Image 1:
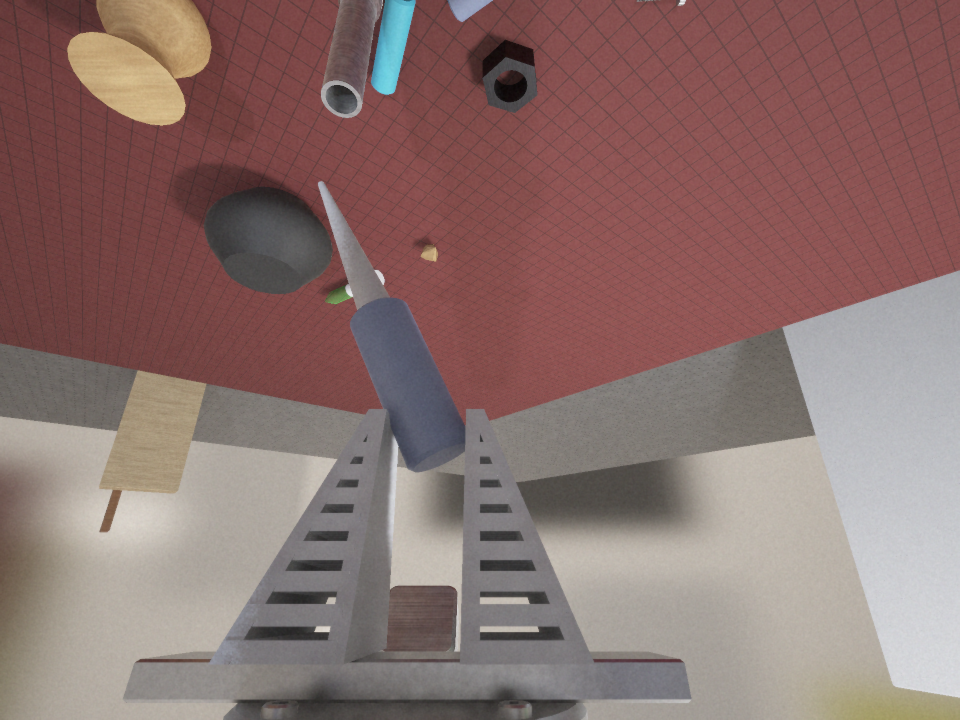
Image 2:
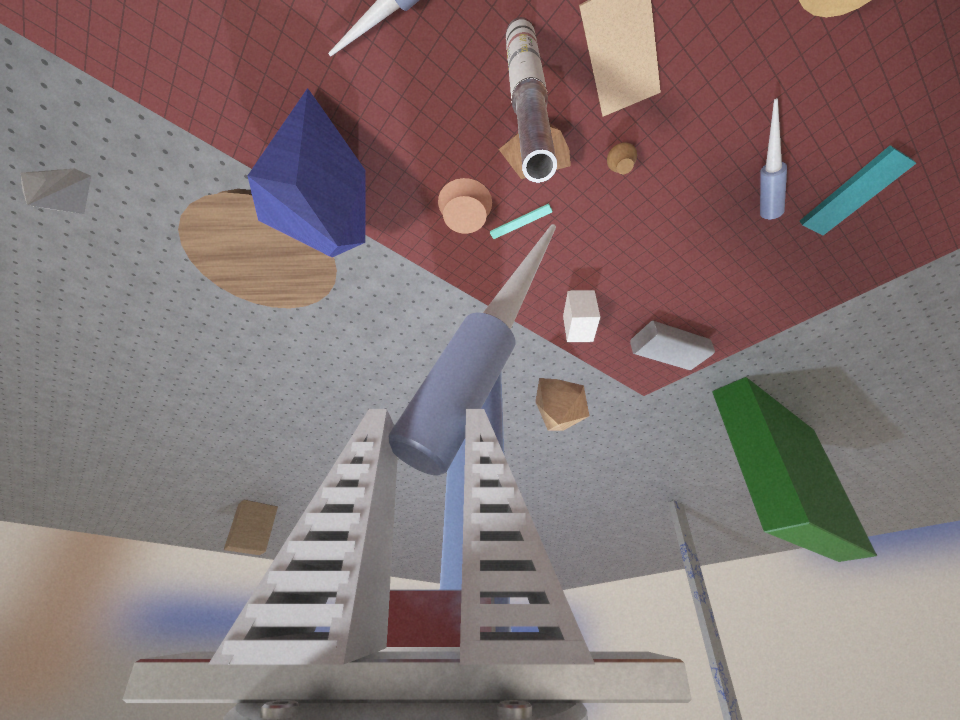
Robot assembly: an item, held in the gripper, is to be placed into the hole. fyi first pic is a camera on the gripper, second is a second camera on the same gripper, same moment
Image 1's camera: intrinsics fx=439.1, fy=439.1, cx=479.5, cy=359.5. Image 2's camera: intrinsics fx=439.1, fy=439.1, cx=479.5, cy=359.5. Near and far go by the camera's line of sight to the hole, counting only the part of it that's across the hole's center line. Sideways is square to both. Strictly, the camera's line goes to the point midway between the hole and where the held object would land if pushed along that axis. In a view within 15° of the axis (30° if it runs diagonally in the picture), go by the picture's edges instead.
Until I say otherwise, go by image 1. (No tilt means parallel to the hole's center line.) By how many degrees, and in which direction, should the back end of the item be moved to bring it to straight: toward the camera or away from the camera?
12.1°, away from the camera

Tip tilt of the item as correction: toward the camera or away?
As correction, the tip should be tilted 12.1° toward the camera.

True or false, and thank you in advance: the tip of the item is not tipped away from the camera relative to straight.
False

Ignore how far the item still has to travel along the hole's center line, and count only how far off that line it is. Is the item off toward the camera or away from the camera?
away from the camera

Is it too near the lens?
No

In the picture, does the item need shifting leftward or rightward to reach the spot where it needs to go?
It needs shifting rightward.

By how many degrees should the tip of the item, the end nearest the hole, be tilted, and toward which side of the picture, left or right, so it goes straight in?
22.7° to the right

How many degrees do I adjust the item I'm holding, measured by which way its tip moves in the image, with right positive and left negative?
22.7°
